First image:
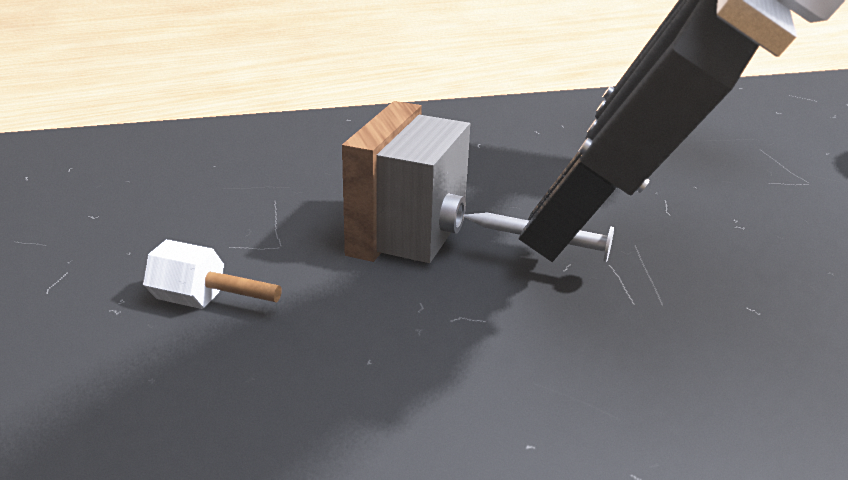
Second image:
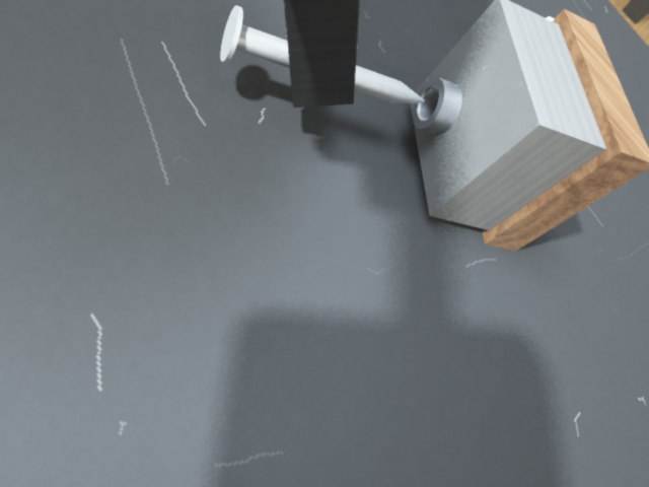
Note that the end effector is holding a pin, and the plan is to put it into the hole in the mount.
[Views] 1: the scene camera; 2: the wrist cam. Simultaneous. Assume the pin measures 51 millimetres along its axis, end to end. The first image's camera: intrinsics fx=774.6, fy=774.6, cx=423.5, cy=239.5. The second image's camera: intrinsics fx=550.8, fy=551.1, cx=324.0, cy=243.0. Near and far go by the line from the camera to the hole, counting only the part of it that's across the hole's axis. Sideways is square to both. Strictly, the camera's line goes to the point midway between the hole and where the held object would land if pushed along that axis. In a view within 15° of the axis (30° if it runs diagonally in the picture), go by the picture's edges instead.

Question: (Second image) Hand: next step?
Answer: It's lined up and straight, so guide it straight in.

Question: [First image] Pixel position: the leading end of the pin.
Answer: (463, 215)

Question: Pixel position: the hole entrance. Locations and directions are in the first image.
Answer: (460, 214)

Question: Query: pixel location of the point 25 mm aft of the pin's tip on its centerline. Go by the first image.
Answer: (534, 229)

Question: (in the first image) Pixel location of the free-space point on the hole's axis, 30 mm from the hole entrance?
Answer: (544, 231)

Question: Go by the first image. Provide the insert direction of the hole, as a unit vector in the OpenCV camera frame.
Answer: [-0.94, -0.20, 0.28]

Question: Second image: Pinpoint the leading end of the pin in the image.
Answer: (423, 101)

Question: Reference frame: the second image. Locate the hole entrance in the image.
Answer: (427, 103)

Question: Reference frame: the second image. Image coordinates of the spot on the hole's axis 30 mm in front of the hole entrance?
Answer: (321, 66)

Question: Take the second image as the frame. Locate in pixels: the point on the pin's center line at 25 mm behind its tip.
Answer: (335, 70)

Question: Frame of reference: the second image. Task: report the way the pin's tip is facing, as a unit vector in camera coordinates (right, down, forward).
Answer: [0.89, 0.17, 0.42]

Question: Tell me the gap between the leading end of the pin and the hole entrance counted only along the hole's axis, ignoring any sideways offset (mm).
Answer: 1 mm

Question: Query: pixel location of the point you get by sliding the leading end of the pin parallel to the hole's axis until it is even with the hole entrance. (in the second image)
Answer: (427, 103)

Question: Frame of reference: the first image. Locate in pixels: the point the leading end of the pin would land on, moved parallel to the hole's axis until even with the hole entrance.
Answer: (459, 215)

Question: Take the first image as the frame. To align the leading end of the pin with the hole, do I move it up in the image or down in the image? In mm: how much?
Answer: 0 mm
